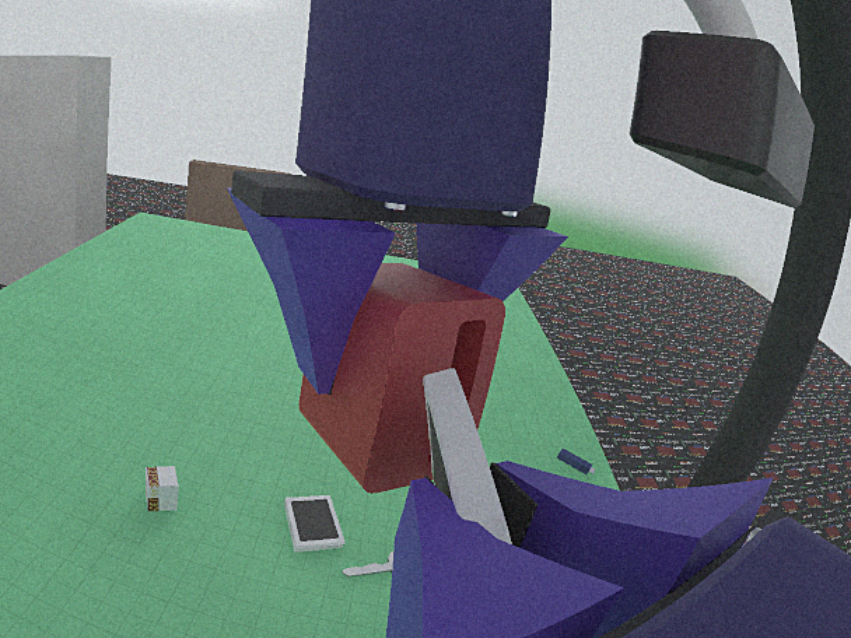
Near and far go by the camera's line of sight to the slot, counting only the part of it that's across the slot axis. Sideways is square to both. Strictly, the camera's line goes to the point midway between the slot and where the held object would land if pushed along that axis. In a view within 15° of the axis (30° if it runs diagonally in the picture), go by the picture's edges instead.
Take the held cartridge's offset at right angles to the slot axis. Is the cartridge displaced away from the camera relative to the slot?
No
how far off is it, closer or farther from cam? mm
closer, 2.5 mm
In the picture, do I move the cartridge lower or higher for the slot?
Move it higher in the picture.
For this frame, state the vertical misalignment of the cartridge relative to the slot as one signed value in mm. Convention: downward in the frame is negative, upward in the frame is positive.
-7.3 mm
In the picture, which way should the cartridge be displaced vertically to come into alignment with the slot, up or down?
Up
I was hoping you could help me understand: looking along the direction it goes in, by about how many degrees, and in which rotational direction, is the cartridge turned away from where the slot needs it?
23.9° counterclockwise
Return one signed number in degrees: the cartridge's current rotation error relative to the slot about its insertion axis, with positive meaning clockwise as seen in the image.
-23.9
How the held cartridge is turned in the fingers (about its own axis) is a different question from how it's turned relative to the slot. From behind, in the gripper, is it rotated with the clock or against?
against
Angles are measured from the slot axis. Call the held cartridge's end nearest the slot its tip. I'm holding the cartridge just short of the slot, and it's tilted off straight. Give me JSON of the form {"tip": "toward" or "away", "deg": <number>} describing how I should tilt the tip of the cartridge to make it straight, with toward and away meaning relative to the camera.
{"tip": "toward", "deg": 7.7}
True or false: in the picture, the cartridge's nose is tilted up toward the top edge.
True
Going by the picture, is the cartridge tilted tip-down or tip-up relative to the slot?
tip-up
